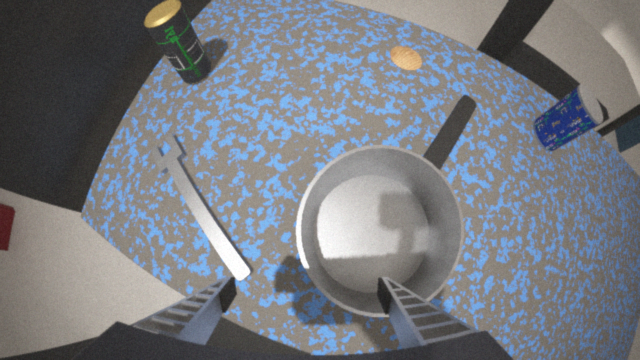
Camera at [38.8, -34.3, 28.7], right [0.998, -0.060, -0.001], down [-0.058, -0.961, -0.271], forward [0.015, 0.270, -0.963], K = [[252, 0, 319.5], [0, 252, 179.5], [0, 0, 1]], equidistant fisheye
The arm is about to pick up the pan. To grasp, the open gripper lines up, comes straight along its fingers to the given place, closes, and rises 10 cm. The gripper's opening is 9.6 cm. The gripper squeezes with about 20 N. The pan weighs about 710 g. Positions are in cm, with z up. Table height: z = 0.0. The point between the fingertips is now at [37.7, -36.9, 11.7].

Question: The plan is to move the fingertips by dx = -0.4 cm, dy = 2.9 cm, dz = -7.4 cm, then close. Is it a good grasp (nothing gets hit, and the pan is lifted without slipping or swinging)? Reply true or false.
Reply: false

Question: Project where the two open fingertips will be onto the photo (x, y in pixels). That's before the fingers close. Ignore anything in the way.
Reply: [255, 246] and [354, 246]

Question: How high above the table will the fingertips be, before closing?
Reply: 4.4 cm

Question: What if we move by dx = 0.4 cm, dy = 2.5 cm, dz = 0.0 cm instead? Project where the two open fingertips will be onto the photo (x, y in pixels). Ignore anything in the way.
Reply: [239, 249] and [380, 249]

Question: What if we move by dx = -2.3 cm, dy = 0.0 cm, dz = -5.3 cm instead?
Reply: [231, 277] and [338, 280]

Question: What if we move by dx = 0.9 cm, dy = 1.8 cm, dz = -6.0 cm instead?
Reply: [265, 257] and [371, 256]

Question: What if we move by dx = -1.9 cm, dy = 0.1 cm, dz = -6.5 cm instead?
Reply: [238, 275] and [341, 277]

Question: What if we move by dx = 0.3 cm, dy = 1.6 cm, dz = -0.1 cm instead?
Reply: [239, 263] and [379, 263]

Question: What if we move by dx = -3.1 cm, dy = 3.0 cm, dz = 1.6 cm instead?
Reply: [184, 241] and [328, 245]

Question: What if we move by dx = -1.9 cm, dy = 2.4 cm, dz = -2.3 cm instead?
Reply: [222, 251] and [344, 253]

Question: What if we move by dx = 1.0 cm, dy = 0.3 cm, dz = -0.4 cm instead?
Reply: [251, 280] and [389, 279]
